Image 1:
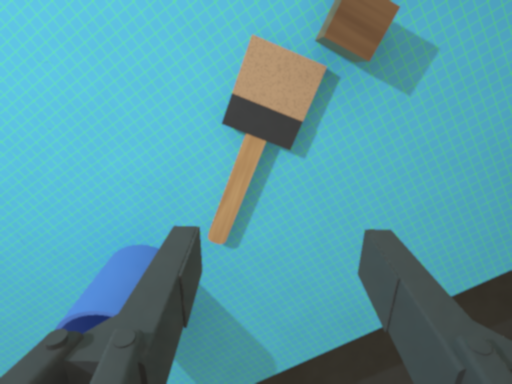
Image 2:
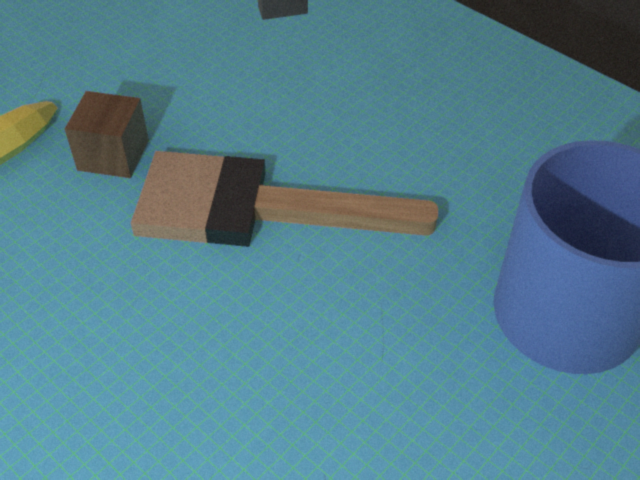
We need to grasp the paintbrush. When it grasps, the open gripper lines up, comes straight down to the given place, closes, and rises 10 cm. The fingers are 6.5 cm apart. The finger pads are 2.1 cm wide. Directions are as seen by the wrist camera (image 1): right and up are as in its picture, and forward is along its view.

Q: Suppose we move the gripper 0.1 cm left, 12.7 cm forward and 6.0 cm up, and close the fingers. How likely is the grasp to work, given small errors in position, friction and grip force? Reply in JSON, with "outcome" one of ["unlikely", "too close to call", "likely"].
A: {"outcome": "unlikely"}
